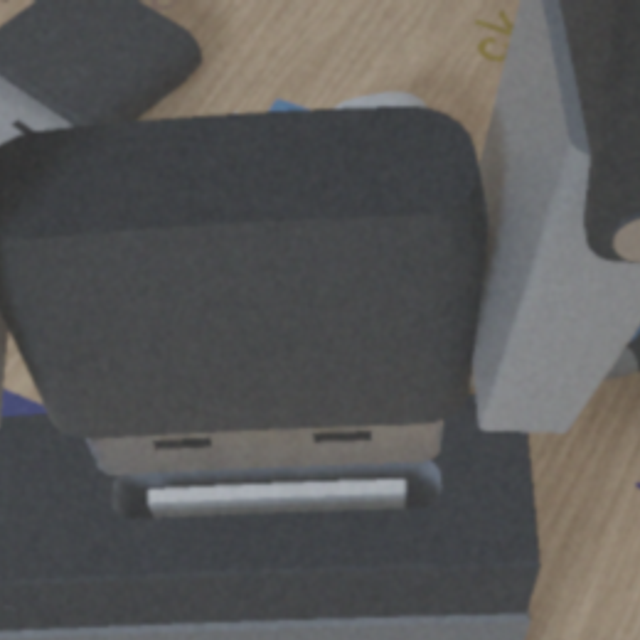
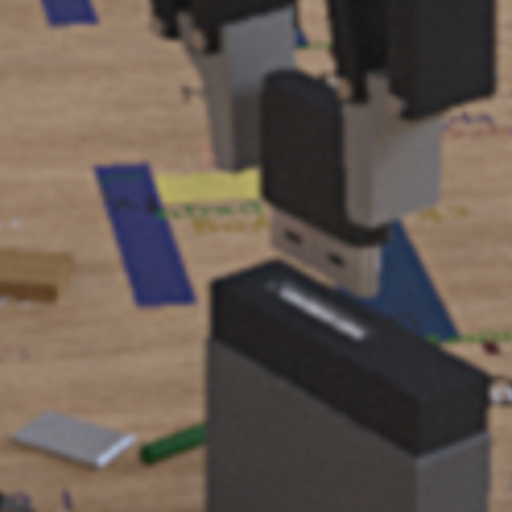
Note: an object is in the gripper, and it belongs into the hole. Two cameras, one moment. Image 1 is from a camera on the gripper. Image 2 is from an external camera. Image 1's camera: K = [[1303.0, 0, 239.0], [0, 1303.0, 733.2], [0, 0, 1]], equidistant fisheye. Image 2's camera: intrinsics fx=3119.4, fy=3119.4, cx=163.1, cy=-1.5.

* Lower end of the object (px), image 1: [266, 445]
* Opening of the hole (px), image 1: [275, 487]
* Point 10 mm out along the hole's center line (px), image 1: [267, 440]
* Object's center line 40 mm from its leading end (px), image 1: [219, 167]
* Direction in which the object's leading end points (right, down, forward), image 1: [0.10, 0.27, 0.96]
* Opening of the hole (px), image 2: [321, 308]
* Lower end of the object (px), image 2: [323, 269]
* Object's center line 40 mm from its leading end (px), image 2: [325, 95]
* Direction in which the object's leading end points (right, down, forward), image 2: [0.01, 0.93, 0.36]
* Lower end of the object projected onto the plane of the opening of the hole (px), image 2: [322, 308]
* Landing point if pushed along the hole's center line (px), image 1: [274, 489]
